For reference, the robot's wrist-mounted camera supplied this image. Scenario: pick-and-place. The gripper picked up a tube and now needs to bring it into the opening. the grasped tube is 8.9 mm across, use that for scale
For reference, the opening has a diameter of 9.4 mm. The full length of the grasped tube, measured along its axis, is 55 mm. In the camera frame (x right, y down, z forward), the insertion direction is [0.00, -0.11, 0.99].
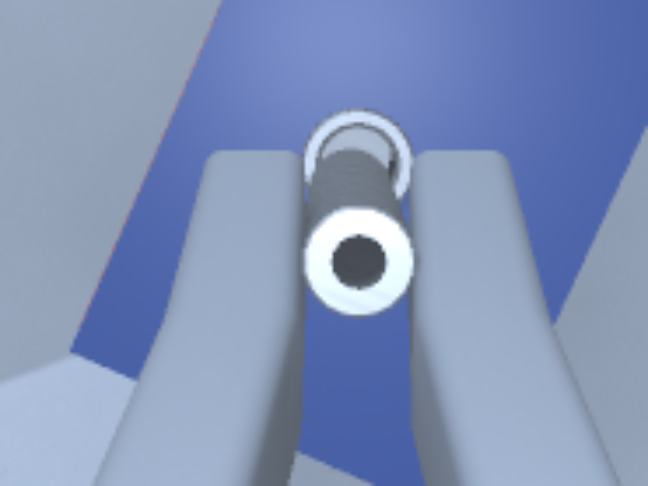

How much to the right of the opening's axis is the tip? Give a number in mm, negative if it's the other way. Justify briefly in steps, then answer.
Tip at [350, 190], opening at [358, 165]
Gap along the axis ≈ 37.6 mm
Pushed straight in, it lands at [348, 166]
Its miss has a component of 9.3 px left
Scale that way ≈ 7.94 px/mm
Offset = 9.3 / 7.94 = 1.2 mm
Final answer: -1.2

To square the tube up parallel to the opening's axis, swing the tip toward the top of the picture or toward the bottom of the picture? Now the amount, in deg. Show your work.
Tip at [350, 190]
50 mm back along its center line: [358, 253]
If it were straight, that would be at [353, 240]
The difference has a component of 13.8 px toward the bottom of the picture
At about 12.32 px/mm, that's 13.8 / 12.32 = 1.1 mm
Its tail end leans asin(1.1 / 50) = 1° that way, so its tip points toward the top of the picture
Final answer: 1° down

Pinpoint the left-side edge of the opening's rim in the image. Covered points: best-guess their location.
[320, 165]

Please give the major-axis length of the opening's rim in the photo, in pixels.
74

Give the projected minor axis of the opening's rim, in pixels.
73

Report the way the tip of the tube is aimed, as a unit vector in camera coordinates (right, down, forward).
[-0.01, -0.13, 0.99]

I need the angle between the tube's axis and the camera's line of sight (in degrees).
6
